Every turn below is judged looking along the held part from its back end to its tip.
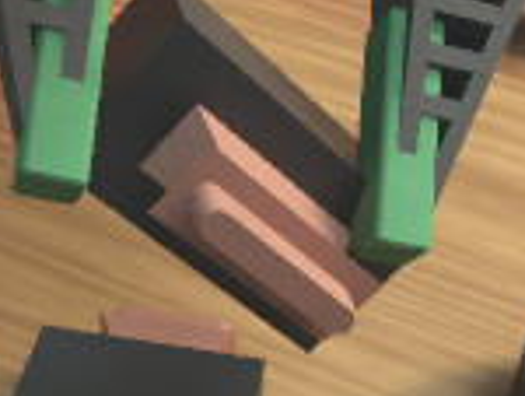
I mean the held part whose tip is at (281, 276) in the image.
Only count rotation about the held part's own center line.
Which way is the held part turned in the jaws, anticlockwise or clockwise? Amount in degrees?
27 degrees anticlockwise
